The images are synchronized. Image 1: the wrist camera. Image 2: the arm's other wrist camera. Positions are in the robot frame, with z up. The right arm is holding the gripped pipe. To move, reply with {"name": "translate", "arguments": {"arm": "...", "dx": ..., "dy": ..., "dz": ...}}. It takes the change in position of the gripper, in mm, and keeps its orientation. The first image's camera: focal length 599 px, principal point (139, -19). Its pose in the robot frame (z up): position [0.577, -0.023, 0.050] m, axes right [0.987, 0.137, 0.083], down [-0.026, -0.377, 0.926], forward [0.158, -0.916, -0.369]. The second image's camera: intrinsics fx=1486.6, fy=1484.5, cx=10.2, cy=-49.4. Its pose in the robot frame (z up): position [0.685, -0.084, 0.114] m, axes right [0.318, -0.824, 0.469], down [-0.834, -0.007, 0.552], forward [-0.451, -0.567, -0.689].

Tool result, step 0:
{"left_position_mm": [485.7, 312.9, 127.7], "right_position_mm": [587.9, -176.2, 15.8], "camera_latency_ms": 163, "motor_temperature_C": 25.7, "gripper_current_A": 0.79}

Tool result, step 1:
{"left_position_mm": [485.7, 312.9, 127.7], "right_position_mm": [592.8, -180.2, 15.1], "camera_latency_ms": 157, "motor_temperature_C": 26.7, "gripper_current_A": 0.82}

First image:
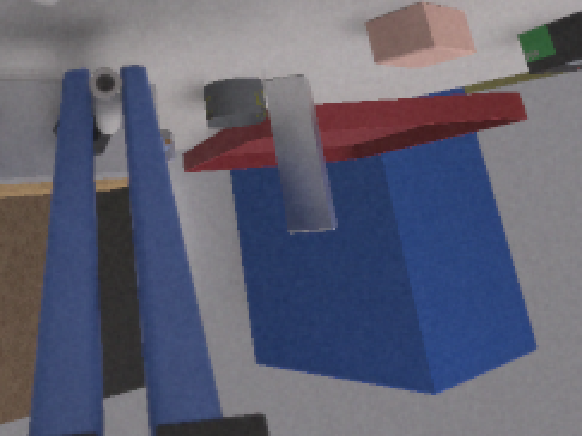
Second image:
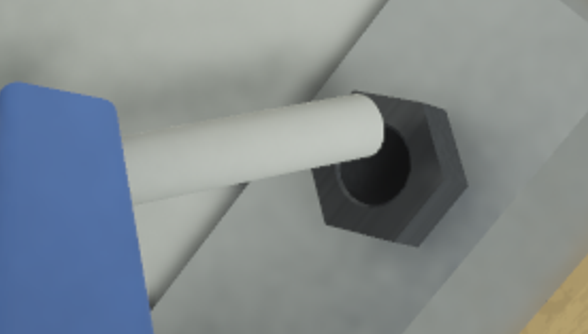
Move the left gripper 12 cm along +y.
{"name": "translate", "arguments": {"arm": "left", "dx": 0.0, "dy": 120.0, "dz": 0.0}}
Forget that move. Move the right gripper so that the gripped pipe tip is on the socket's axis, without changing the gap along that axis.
{"name": "translate", "arguments": {"arm": "right", "dx": -4.6, "dy": 1.3, "dz": 0.2}}
